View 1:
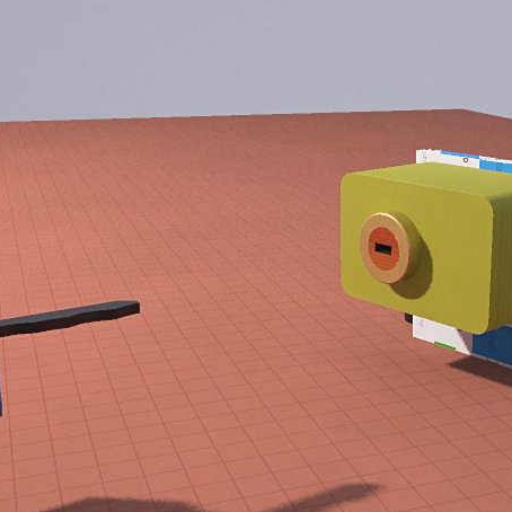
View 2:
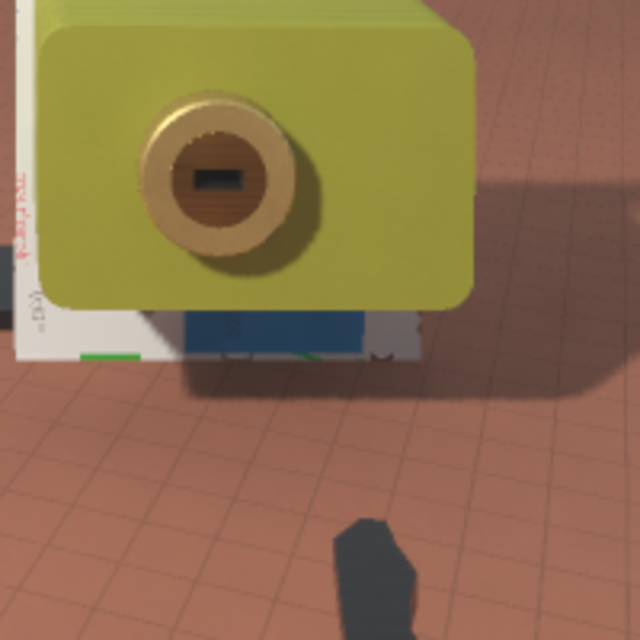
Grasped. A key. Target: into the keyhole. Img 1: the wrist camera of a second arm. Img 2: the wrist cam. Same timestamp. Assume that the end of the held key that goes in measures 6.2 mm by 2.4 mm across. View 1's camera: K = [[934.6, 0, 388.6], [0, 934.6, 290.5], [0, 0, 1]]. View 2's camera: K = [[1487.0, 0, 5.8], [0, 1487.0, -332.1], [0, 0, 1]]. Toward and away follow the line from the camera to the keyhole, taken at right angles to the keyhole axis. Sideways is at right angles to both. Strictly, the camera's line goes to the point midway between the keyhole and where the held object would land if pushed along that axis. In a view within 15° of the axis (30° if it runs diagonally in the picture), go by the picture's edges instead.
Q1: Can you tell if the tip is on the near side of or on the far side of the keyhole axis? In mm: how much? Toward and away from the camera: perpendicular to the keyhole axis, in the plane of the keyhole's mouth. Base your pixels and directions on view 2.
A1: far side, 0.5 mm
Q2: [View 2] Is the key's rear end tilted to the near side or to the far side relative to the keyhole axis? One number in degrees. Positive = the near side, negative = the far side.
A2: 3.6
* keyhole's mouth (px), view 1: (383, 248)
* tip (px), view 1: (138, 306)
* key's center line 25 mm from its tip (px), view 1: (20, 326)
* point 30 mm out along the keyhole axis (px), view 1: (299, 267)
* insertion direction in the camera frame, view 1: [0.70, -0.19, 0.68]
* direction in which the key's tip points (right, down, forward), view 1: [0.80, -0.15, 0.57]
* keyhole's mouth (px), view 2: (218, 179)
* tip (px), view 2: (373, 535)
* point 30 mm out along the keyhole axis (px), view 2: (259, 277)
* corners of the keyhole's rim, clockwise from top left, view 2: (193, 169), (244, 169), (244, 190), (193, 190)
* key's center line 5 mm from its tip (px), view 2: (379, 575)
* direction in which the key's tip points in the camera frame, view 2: [0.15, 0.00, 0.99]
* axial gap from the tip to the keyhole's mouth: 76.4 mm
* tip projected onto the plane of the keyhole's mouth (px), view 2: (223, 181)
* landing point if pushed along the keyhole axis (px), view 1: (385, 250)
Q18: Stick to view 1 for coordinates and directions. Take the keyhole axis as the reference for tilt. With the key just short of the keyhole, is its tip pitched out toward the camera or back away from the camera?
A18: Out toward the camera
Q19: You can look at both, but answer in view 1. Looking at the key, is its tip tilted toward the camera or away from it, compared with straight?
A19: toward
